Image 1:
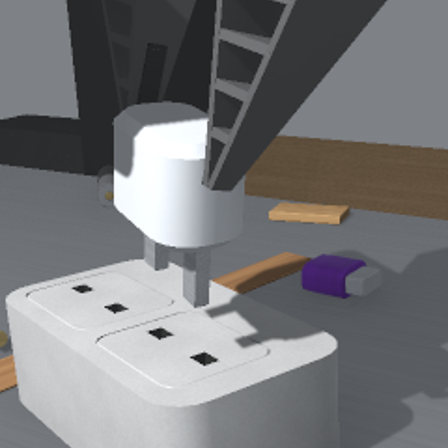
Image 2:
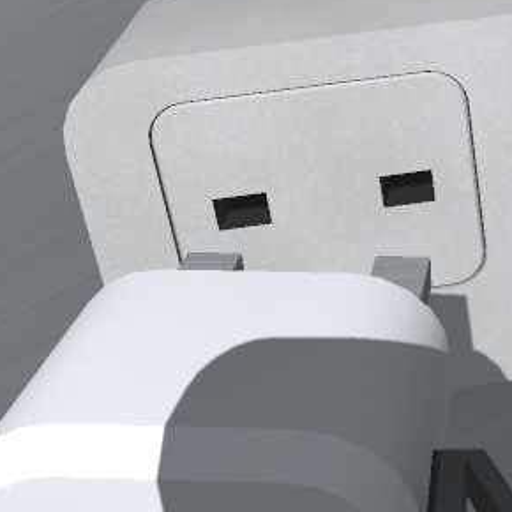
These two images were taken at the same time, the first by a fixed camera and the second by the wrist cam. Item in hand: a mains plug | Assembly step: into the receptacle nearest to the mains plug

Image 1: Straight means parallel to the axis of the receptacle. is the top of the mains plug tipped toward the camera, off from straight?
yes

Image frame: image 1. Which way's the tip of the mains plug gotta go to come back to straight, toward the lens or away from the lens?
Toward

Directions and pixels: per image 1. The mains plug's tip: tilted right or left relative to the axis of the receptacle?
Left

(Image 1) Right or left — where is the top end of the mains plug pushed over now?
It is pushed over to the right.

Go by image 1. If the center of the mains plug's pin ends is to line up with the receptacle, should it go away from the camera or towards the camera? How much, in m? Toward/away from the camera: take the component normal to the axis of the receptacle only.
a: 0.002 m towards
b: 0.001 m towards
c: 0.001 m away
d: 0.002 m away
c

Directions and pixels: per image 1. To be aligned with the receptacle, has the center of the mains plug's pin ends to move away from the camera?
Yes

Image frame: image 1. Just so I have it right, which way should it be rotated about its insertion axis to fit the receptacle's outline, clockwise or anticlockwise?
Anticlockwise

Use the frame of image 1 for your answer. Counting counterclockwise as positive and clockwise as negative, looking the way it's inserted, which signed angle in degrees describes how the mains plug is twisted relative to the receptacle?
-5°

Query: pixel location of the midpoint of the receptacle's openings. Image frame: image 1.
[181, 345]

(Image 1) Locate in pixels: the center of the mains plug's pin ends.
[175, 283]

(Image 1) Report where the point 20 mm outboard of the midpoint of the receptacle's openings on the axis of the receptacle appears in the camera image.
[176, 274]

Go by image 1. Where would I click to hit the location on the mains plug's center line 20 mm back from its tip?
[177, 211]

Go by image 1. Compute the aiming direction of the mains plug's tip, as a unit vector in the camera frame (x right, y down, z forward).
[-0.08, 0.90, 0.43]

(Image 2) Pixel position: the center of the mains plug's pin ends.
[311, 266]

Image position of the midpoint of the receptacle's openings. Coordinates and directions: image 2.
[325, 200]

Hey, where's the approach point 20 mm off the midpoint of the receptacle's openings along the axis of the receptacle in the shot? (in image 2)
[316, 281]

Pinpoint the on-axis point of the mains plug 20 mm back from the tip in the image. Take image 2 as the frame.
[264, 377]

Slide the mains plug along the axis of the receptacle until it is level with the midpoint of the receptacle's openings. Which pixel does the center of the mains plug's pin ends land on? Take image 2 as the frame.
[320, 195]

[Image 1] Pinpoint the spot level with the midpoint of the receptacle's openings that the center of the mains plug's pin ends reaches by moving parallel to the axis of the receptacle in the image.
[180, 347]

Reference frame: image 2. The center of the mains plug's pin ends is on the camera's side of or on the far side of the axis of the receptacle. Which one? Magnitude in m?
0.001 m to the camera's side

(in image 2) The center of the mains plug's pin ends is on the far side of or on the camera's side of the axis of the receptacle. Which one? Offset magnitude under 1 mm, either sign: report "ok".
ok
